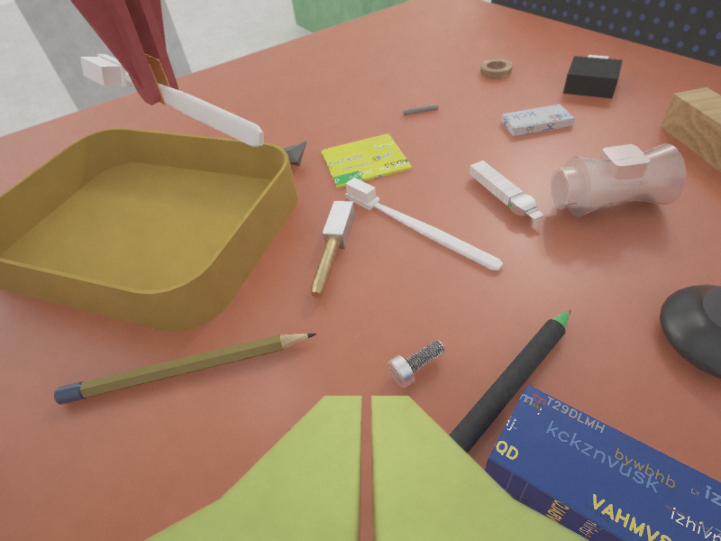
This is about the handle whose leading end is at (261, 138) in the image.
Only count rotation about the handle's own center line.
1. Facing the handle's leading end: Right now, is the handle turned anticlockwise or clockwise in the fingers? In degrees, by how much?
Clockwise, 19 degrees
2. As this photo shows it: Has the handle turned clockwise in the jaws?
Yes
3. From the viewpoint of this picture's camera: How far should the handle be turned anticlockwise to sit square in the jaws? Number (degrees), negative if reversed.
19
